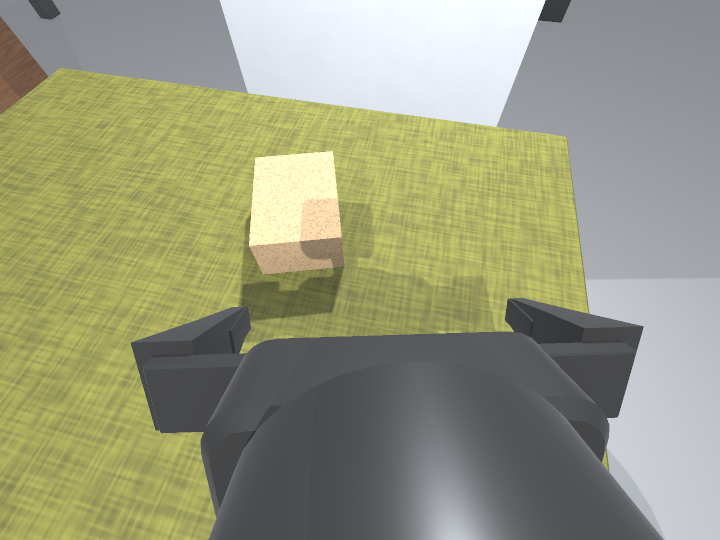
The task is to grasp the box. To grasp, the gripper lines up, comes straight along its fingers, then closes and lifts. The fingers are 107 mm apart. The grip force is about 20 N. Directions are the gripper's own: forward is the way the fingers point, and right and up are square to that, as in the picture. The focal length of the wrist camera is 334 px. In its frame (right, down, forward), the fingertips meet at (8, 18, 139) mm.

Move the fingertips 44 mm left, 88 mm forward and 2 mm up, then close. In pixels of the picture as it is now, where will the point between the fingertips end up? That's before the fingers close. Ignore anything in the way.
(302, 253)

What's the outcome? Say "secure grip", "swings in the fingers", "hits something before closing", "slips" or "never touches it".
secure grip
